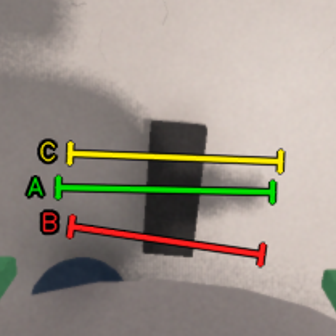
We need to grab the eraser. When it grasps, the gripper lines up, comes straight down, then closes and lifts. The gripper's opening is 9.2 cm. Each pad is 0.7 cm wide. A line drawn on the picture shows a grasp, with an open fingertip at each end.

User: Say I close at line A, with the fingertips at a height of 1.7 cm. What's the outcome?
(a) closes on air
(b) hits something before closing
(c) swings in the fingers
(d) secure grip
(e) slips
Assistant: a
